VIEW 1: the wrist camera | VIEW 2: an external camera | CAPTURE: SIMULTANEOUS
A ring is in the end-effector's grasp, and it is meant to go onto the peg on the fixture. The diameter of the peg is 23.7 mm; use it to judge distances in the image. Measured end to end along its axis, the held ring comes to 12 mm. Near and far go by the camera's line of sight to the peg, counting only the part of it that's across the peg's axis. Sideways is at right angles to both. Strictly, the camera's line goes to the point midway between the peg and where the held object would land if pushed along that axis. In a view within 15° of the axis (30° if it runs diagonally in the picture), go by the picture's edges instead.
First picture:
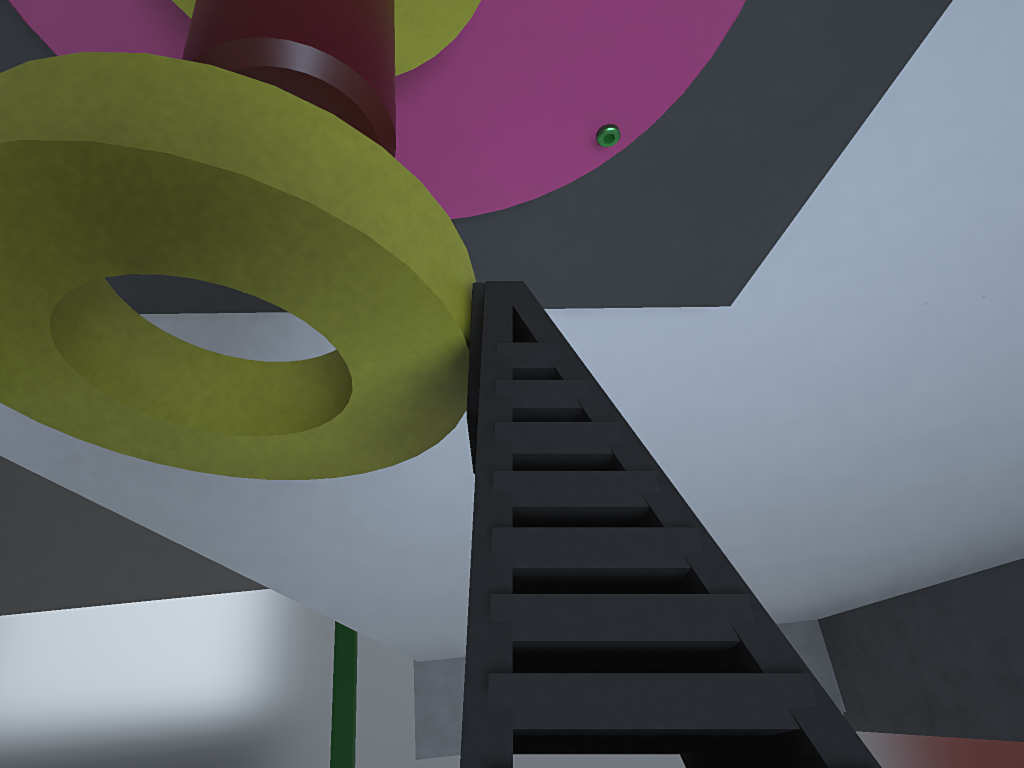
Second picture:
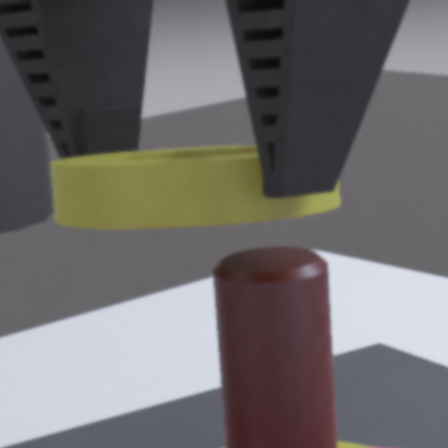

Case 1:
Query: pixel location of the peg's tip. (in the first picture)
(289, 148)
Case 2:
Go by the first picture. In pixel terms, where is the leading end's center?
(238, 288)
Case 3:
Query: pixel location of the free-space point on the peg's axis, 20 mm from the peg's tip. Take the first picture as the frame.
(274, 293)
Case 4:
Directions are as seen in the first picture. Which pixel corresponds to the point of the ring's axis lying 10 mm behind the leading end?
(216, 356)
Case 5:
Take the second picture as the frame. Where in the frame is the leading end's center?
(197, 213)
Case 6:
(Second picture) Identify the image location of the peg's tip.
(269, 259)
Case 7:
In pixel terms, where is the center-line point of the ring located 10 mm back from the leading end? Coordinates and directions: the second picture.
(194, 162)
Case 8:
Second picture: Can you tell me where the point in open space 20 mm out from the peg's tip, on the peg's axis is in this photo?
(263, 161)
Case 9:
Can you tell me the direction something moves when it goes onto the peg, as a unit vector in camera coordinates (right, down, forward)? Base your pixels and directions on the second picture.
[0.08, 0.94, 0.32]
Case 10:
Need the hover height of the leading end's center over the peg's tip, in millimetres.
10.5 mm
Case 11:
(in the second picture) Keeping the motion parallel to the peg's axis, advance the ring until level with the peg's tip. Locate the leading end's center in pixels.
(201, 264)
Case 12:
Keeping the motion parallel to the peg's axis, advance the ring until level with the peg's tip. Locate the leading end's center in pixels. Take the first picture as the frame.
(247, 222)
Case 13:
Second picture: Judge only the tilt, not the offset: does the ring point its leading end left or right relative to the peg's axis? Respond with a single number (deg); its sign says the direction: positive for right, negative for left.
-1
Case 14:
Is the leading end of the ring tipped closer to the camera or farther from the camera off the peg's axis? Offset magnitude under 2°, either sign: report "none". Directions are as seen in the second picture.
closer
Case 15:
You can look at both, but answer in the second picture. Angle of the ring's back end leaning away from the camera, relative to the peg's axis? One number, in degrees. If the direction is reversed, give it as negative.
8
